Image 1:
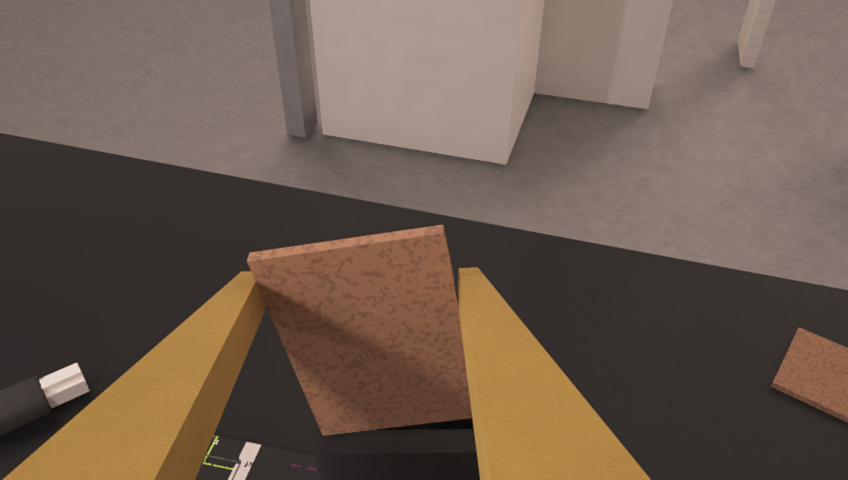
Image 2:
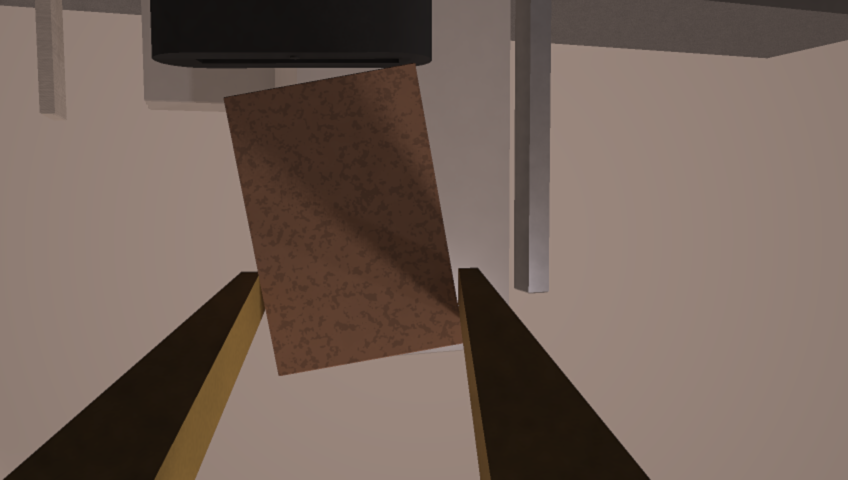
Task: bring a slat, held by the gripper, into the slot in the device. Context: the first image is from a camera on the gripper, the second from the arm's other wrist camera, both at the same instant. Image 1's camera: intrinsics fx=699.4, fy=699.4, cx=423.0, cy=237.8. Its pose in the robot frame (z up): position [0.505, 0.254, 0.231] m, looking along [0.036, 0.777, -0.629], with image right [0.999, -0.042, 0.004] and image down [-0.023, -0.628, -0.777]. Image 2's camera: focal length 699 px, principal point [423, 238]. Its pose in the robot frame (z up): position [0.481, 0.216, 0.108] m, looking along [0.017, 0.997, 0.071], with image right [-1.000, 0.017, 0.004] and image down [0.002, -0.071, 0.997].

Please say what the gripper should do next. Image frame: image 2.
Swing the slat's tail end 9.9 degrees left, pivoting on its leading end. Shift the slat 4 mm left and 4 mm away from the camera. Then push it straight in.
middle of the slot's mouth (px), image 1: [419, 421]
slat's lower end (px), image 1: [400, 422]
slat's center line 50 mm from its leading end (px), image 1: [354, 275]
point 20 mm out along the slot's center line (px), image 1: [419, 370]
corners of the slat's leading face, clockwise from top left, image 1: [324, 427], [479, 408], [480, 417], [322, 436]
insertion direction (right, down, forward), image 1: [0.00, 0.78, 0.63]
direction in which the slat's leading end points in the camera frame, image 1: [0.17, 0.77, 0.62]
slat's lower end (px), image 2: [319, 80]
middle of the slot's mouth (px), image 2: [299, 61]
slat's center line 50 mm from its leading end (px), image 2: [364, 317]
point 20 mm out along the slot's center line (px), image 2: [300, 156]
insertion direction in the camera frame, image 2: [0.00, -1.00, -0.07]
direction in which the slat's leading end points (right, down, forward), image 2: [-0.18, -0.98, -0.08]
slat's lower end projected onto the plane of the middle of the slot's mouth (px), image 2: [319, 57]
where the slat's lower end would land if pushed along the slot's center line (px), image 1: [401, 433]

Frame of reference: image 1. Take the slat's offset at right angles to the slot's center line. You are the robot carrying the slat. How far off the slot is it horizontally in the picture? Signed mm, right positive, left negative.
-5 mm

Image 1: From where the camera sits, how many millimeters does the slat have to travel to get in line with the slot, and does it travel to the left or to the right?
5 mm, to the right
